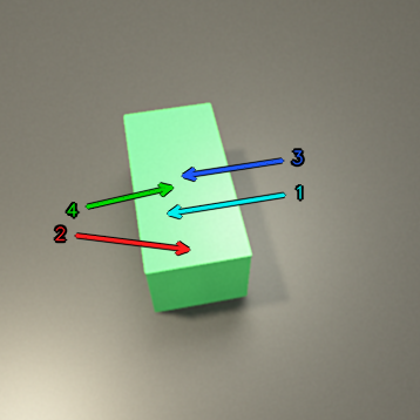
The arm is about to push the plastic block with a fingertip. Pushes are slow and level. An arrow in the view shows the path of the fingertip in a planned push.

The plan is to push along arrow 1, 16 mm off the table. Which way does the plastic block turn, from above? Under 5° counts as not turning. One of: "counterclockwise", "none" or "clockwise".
none
